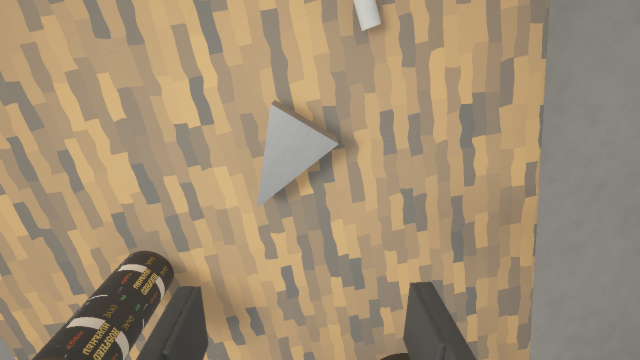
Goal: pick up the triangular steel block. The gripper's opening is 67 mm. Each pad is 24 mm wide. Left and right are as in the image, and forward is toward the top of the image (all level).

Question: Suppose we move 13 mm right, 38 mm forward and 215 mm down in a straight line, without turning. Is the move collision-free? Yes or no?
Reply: No
